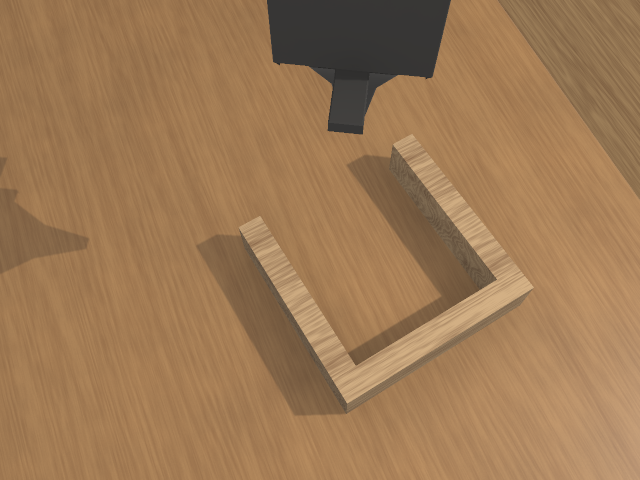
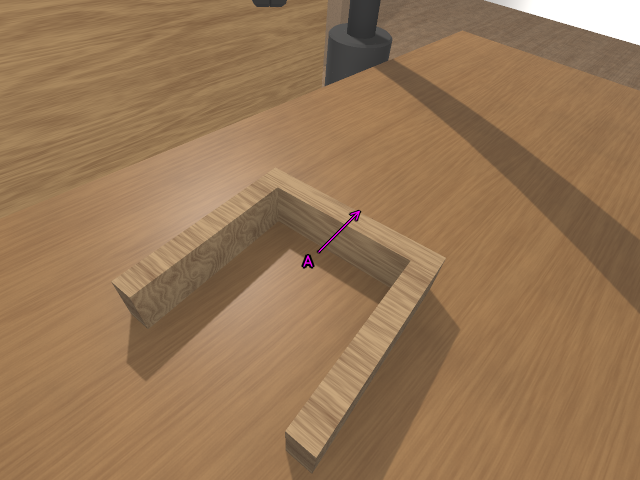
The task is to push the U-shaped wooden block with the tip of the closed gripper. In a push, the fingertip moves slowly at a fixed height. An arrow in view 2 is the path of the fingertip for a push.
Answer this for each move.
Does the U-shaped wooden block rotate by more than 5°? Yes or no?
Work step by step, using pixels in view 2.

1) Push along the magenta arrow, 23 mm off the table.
Center of mass: [306, 269]
Path: [318, 251] to [359, 211]
Looking along the push, its line passes 1 mm right of the center of mass.
That leaves almost no lever to turn it.
Answer: No
